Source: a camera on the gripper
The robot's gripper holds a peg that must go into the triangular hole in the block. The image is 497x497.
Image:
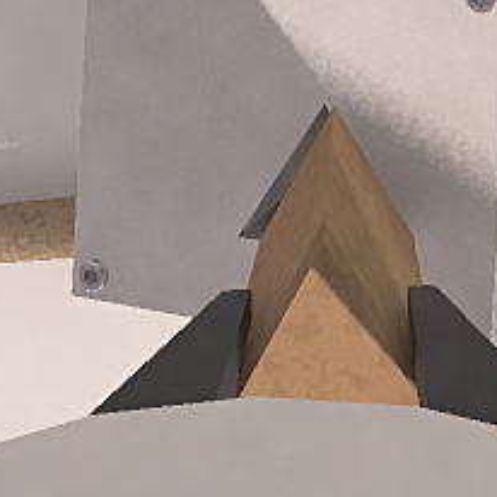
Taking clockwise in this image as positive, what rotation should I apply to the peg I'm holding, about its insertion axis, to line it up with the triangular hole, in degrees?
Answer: +5°
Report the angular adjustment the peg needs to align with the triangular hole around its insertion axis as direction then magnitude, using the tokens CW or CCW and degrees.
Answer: CW 5
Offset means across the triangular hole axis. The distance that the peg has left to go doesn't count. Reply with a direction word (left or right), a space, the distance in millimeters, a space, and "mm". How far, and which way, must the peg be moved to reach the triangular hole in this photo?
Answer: left 5 mm
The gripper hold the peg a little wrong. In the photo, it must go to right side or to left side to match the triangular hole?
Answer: Left side
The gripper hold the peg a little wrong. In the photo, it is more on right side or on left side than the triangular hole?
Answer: Right side
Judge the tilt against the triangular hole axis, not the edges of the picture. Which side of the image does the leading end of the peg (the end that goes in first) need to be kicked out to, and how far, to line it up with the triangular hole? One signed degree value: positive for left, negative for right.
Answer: -16°
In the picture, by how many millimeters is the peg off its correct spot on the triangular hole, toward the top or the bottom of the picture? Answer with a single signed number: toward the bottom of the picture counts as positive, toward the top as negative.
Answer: -4 mm
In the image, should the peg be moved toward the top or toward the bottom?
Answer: Bottom
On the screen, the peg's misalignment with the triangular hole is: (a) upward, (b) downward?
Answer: (a) upward
